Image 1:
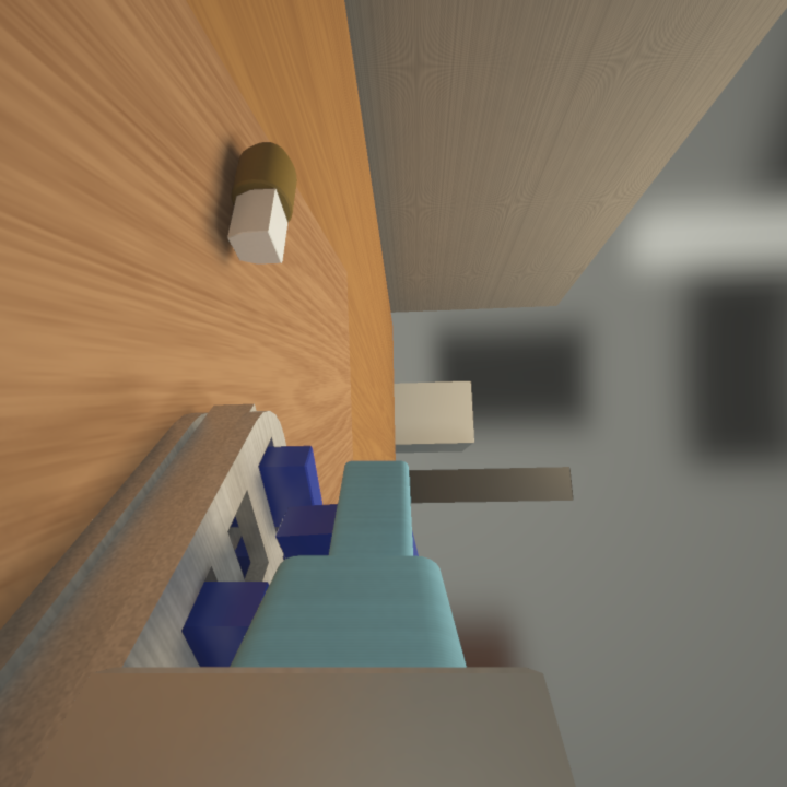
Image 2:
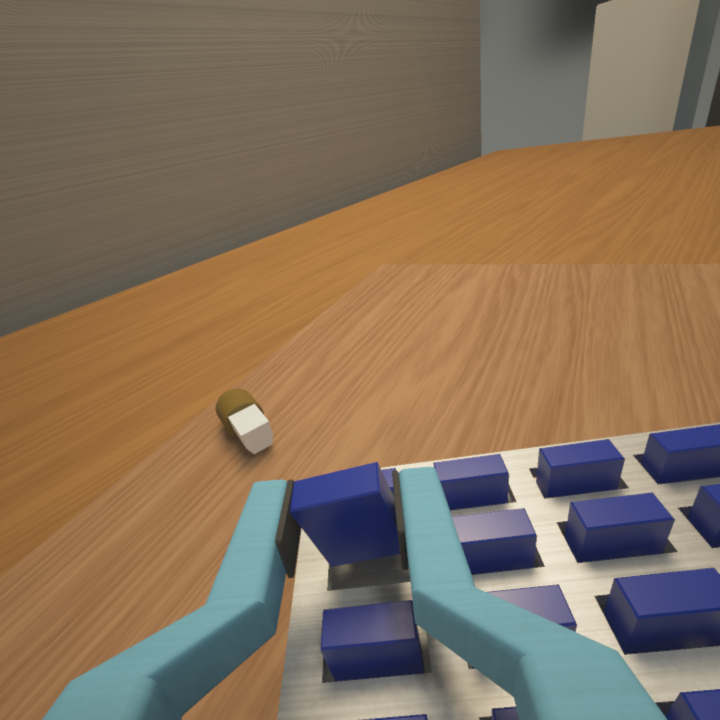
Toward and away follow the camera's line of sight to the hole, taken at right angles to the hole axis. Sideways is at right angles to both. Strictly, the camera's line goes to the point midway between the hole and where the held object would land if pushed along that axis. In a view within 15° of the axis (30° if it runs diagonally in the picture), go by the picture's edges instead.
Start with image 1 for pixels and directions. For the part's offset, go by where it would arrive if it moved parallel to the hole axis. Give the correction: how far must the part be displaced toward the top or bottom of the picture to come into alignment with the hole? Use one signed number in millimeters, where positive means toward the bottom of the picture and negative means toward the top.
-1 mm
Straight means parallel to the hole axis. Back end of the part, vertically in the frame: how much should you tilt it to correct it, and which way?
1.9°, down
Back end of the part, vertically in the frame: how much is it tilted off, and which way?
1.9°, up
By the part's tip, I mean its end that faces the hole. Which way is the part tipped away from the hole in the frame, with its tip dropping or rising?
dropping
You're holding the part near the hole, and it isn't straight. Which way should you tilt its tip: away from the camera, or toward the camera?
toward
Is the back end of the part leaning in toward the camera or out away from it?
toward
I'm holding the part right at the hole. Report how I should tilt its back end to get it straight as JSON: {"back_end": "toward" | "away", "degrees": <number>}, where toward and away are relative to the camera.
{"back_end": "away", "degrees": 9.6}
